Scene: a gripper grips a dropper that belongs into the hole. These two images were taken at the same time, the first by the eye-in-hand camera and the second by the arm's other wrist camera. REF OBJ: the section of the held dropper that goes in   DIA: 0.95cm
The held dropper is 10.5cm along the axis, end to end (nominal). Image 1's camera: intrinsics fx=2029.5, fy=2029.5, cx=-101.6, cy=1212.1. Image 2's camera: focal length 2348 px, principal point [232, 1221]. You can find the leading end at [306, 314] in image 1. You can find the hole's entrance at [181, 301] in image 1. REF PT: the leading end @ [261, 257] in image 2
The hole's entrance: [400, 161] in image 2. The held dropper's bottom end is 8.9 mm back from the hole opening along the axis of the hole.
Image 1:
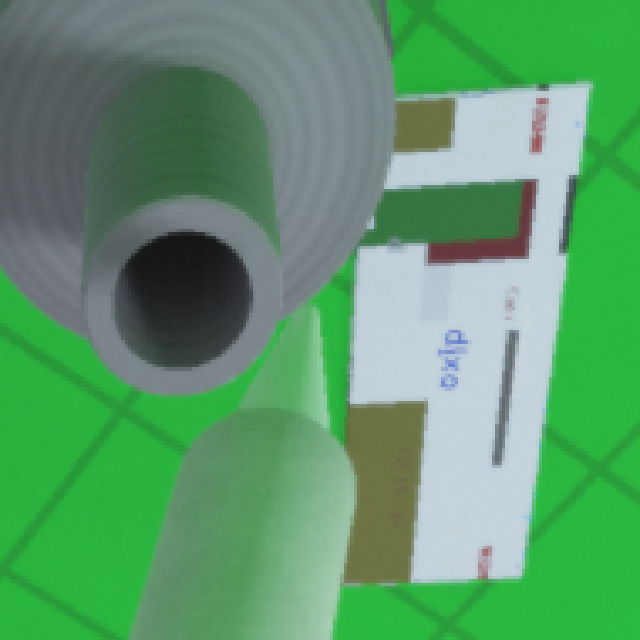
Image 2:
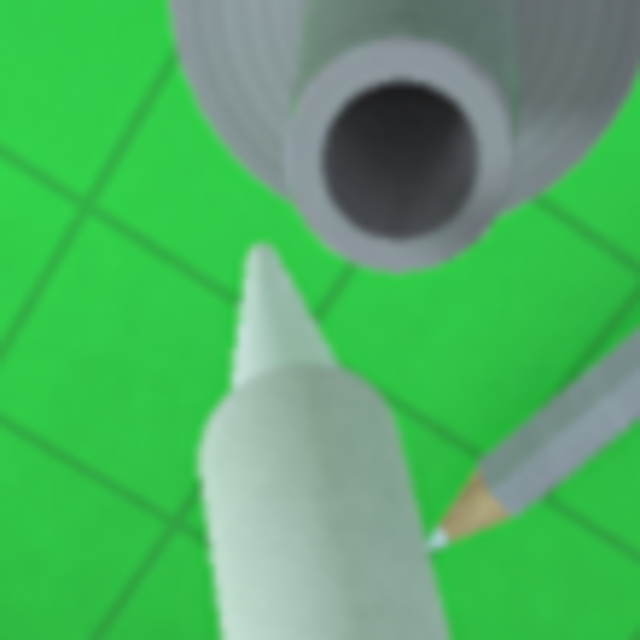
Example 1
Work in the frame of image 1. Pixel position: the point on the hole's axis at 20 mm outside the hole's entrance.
[185, 418]

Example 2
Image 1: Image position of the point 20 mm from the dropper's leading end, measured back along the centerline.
[277, 437]

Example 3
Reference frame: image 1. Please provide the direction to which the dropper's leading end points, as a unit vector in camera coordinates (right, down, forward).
[0.23, -0.73, 0.64]

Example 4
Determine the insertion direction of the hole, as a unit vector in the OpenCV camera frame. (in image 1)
[0.08, -0.75, 0.66]

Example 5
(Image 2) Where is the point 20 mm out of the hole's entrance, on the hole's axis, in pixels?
[391, 289]

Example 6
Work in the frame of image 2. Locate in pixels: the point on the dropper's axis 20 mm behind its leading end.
[288, 394]

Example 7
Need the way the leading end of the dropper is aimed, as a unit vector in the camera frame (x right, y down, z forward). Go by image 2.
[-0.08, -0.73, 0.68]

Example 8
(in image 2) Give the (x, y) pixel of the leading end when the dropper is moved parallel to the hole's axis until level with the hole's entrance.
[270, 202]

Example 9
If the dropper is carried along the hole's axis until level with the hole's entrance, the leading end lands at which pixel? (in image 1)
[300, 265]

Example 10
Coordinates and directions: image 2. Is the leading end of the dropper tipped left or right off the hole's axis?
Left

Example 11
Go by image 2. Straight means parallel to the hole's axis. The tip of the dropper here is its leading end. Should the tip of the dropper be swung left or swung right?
It should be swung right.

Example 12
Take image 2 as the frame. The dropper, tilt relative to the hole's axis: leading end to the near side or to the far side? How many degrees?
1.0° to the far side

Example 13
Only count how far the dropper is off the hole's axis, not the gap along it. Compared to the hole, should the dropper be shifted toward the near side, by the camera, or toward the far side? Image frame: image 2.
Toward the near side, 4.1 mm.

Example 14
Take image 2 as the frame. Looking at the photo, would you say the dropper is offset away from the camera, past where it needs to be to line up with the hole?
Yes
